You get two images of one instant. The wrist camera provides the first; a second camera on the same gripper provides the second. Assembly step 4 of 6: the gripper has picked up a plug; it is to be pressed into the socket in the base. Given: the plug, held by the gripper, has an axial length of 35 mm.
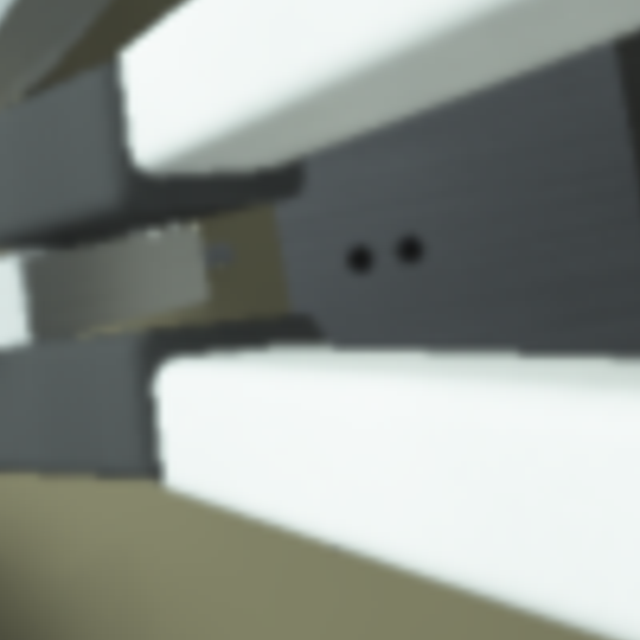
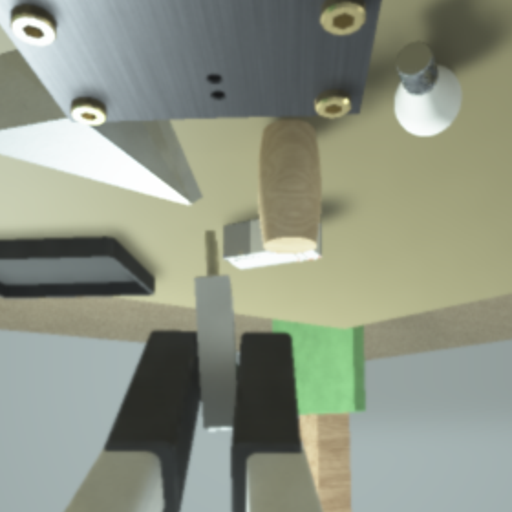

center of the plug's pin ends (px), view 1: (196, 258)
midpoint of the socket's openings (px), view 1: (385, 255)
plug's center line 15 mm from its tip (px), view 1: (106, 278)
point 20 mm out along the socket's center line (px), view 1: (287, 264)
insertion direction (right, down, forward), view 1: [0.59, -0.06, 0.80]
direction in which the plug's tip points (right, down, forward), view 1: [0.58, -0.13, 0.81]
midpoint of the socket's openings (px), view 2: (216, 87)
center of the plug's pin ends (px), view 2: (211, 236)
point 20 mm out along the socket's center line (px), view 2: (216, 193)
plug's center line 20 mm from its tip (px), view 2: (218, 343)
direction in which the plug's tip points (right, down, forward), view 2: [-0.08, -0.99, 0.12]
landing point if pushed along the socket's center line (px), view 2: (211, 104)
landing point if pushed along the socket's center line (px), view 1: (330, 247)
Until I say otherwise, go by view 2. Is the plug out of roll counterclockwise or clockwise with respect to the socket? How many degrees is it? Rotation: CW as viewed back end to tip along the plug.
3.4° clockwise
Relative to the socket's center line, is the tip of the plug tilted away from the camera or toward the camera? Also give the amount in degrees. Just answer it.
0.8° away
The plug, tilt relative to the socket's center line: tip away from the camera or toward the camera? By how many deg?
0.8° away
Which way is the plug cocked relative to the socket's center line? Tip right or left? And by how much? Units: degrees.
3.8° left
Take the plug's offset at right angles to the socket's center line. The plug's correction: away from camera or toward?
Toward the camera.
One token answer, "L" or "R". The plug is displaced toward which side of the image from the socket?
L
